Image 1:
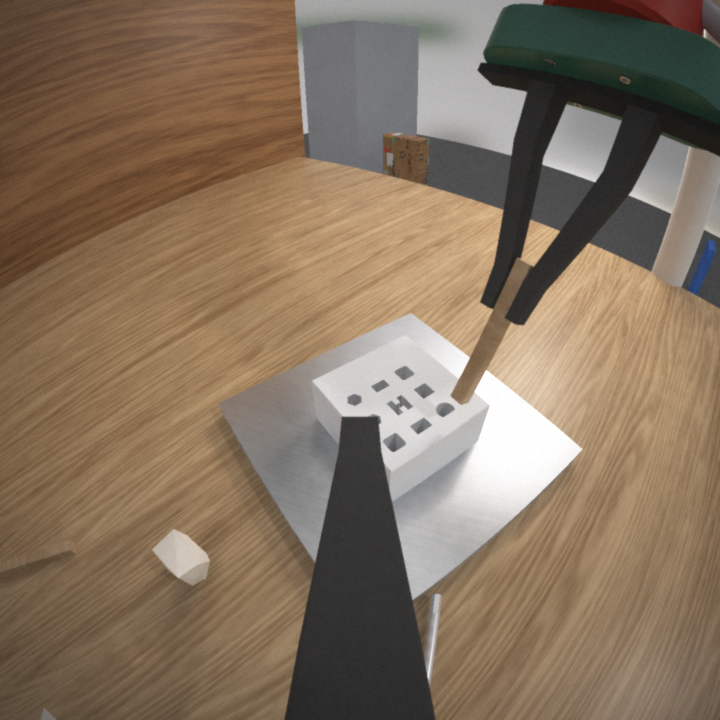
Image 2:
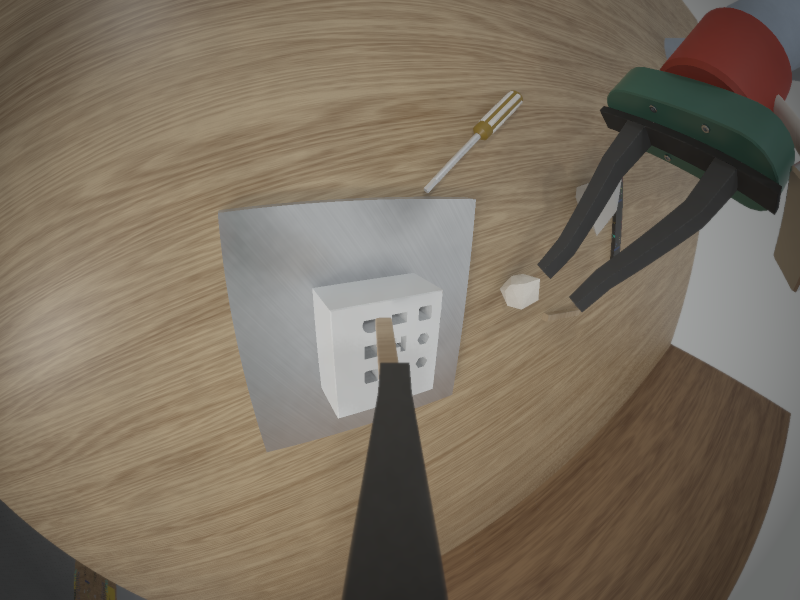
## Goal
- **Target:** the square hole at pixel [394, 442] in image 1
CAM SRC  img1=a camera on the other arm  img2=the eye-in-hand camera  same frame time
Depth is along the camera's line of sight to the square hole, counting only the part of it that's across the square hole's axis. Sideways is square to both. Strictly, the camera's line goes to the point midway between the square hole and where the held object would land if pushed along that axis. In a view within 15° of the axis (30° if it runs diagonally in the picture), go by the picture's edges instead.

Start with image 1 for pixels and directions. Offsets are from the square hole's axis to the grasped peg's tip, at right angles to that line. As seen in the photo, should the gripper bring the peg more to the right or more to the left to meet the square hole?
It should bring it more to the left.
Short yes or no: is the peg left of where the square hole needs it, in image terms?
No
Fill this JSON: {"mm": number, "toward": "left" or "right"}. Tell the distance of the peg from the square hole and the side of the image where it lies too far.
{"mm": 28.0, "toward": "right"}
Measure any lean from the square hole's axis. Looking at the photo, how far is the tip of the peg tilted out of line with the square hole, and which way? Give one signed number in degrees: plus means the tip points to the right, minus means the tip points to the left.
-15°
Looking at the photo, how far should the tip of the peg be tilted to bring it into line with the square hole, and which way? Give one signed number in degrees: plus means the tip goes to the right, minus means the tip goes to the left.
15°
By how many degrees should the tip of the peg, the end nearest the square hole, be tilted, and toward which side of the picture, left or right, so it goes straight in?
15° to the right
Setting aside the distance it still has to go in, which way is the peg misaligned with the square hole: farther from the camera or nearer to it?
Farther
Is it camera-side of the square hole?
No.
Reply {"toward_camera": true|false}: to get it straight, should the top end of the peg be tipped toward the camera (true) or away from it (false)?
{"toward_camera": true}
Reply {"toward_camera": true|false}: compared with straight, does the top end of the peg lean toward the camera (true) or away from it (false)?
{"toward_camera": false}
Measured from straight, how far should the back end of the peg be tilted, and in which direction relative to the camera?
18°, toward the camera
